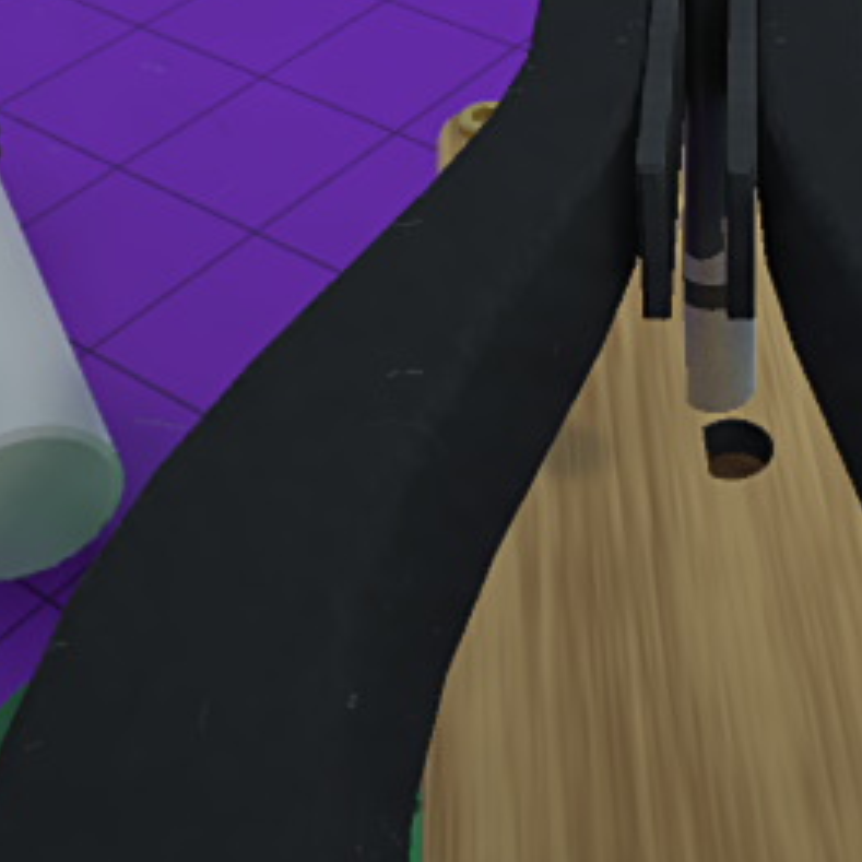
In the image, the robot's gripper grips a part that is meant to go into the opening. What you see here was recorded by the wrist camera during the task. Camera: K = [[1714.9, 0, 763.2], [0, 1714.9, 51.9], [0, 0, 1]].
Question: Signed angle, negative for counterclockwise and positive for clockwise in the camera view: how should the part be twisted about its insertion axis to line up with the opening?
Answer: -21°

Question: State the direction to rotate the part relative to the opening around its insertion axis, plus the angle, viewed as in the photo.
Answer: counterclockwise, 21°

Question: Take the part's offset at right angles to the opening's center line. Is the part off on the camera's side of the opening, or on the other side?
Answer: the camera's side

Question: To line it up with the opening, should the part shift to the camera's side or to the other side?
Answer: the other side

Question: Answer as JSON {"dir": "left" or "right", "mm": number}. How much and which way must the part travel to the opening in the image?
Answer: {"dir": "right", "mm": 1.3}
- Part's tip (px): [716, 387]
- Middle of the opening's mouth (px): [732, 448]
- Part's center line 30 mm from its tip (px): [709, 96]
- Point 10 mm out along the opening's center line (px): [730, 366]
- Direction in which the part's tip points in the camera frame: [0.00, 0.84, 0.54]
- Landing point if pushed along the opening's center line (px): [718, 484]
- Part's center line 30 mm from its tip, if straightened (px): [709, 96]
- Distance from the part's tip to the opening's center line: 4.5 mm
